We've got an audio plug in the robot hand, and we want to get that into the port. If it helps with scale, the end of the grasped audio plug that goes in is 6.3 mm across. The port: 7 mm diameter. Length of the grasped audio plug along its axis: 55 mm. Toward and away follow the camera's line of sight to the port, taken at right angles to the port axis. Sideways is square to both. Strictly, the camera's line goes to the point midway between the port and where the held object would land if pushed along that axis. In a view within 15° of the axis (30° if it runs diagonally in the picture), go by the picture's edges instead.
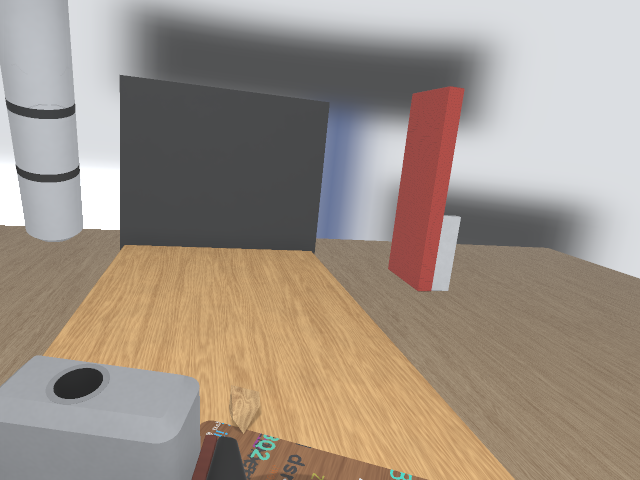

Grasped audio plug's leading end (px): (56, 232)
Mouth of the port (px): (78, 382)
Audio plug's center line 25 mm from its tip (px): (32, 24)
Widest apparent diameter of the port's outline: 52 px
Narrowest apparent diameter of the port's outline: 28 px
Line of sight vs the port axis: 50°
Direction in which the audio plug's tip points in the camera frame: [-0.23, 0.82, 0.53]
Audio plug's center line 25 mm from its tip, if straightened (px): (21, 17)
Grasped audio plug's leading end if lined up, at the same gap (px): (53, 225)
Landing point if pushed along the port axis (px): (81, 392)
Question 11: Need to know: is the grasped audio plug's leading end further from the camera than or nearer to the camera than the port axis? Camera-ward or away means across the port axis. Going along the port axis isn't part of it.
Nearer
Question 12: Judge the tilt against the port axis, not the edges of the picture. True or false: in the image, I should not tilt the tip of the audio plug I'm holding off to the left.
True
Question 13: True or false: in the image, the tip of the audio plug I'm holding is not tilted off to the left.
False
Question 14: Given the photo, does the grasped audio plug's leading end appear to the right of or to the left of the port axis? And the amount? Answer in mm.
0 mm
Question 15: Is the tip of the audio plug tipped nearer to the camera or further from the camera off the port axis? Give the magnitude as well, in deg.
Further, 11°
